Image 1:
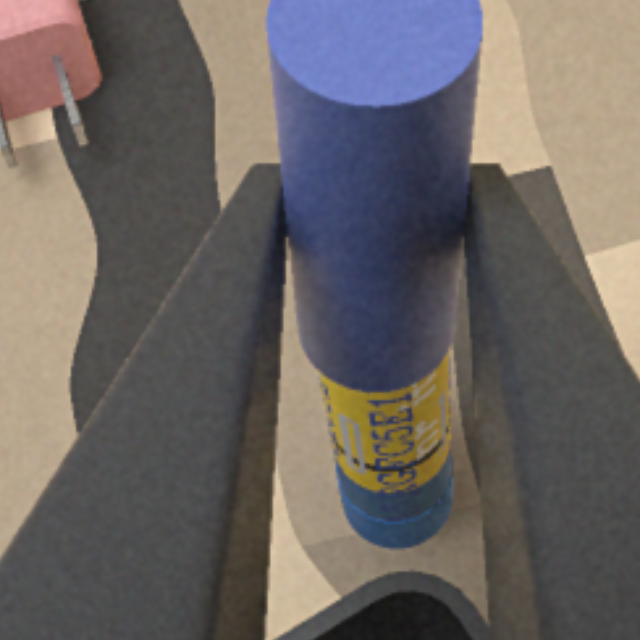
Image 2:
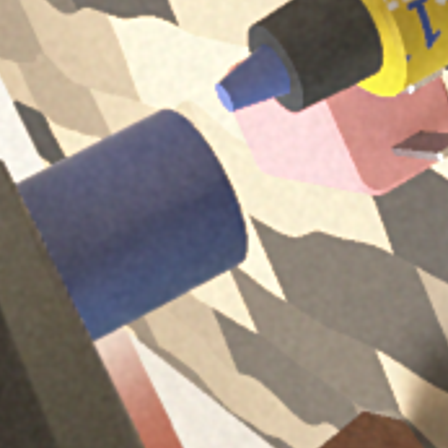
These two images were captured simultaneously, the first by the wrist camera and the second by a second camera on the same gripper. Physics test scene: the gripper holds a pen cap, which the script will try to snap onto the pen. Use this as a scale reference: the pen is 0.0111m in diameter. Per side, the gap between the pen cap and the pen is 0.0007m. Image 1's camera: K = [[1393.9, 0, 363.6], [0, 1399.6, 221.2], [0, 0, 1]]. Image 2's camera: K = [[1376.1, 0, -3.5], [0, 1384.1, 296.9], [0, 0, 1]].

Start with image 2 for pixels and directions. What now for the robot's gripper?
Swing the pen cap's rear end 2 deg down in the image, pivoting on its leading end. Shift the pen cap 6.3 mm up in the image and 11.3 mm farther from the camera. Then push it straight on.
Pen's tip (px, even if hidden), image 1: (373, 261)
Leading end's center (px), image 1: (376, 322)
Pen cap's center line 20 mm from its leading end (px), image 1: (375, 212)
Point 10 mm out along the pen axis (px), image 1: (367, 211)
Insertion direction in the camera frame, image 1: [0.06, 0.54, 0.84]
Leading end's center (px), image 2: (203, 185)
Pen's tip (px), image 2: (223, 98)
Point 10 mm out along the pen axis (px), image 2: (138, 146)
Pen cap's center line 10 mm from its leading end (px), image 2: (108, 235)
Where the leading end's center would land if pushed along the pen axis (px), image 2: (289, 136)
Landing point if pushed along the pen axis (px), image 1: (380, 365)
